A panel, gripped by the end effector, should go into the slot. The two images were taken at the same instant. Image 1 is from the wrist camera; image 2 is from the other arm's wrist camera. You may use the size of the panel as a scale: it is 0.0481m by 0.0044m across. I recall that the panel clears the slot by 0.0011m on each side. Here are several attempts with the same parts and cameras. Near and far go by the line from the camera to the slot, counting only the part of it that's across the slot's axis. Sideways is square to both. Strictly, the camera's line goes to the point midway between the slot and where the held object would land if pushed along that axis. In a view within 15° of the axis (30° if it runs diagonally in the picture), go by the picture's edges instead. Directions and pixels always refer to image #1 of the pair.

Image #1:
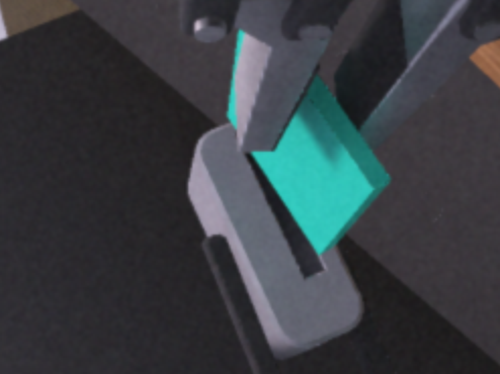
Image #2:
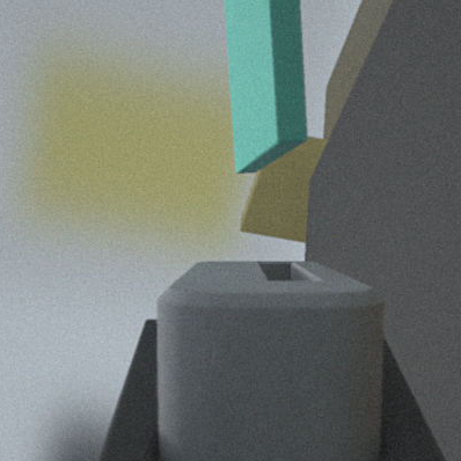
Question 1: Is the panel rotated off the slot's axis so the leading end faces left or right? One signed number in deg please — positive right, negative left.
3

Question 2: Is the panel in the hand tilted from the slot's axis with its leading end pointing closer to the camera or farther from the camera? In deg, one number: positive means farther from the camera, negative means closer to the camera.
3

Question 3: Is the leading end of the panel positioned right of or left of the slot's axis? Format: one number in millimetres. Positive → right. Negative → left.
-3.1

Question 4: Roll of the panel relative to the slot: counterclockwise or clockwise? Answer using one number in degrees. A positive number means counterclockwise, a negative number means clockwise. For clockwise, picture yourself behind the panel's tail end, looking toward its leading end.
7
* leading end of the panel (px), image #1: (278, 180)
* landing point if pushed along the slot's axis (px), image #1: (267, 199)
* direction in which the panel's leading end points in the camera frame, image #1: [0.10, 0.20, 0.98]

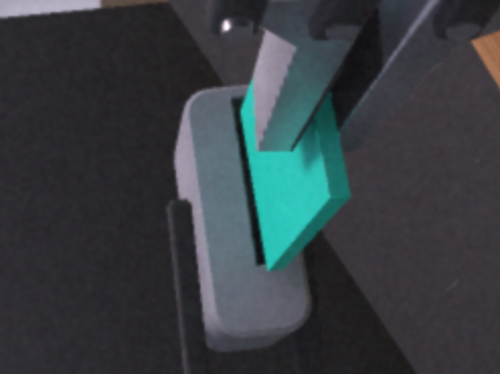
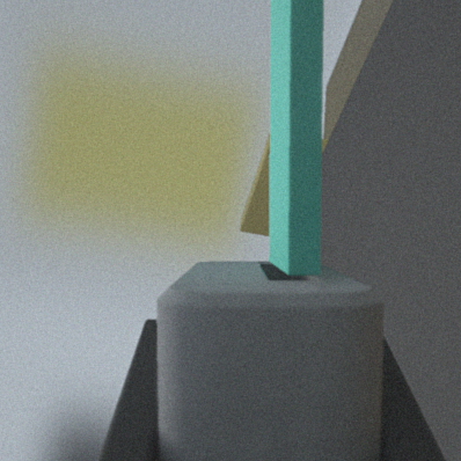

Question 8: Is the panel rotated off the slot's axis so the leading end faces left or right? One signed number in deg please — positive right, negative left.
0

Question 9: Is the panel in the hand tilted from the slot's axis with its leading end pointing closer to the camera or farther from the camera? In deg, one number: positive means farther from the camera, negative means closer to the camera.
-1

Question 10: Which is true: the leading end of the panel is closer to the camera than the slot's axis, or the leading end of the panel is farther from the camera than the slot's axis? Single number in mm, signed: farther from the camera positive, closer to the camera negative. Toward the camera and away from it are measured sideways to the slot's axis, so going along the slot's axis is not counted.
-2.2

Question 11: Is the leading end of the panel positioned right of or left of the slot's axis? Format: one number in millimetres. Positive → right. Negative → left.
2.7

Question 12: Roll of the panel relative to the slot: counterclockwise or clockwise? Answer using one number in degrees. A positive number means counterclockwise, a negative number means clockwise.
1
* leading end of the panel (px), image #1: (261, 188)
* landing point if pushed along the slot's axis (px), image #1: (260, 189)
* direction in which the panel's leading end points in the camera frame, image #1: [0.01, 0.24, 0.97]

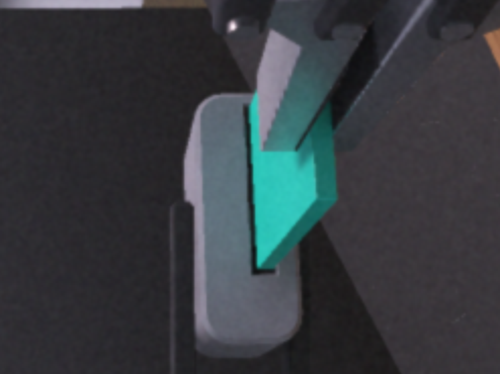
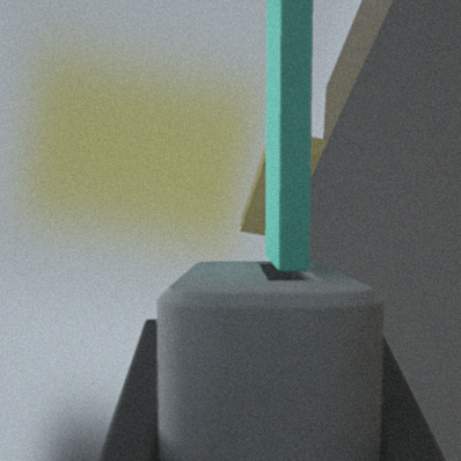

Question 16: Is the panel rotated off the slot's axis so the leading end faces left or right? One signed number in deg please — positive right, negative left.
0

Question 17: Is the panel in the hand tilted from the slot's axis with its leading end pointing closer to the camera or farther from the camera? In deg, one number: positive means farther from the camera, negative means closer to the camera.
0

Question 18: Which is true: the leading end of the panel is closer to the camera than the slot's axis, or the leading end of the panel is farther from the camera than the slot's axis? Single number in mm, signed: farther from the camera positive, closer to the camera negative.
0.0

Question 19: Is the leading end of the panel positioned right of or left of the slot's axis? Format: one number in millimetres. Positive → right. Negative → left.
0.0

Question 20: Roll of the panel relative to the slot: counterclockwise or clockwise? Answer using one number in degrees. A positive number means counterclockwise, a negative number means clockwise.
0
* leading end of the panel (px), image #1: (261, 186)
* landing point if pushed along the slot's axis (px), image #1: (260, 187)
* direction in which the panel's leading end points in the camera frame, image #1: [0.01, 0.23, 0.97]
